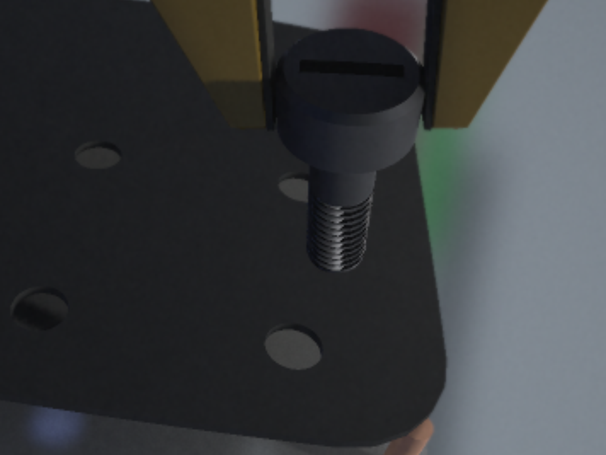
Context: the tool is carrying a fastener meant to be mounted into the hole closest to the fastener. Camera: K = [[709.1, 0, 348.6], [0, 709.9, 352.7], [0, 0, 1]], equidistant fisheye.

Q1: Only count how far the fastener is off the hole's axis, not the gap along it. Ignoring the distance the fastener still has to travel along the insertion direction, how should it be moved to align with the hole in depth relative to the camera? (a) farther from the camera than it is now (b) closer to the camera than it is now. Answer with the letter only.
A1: b
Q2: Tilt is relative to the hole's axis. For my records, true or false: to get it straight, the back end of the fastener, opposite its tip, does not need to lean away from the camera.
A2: False
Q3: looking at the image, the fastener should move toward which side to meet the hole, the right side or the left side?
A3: the left side
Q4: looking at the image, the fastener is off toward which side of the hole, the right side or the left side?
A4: the right side
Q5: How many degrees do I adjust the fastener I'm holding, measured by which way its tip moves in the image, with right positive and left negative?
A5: -8°
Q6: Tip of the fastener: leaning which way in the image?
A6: Right
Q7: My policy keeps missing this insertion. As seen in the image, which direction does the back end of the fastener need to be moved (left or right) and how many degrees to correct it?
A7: Right, 8 degrees
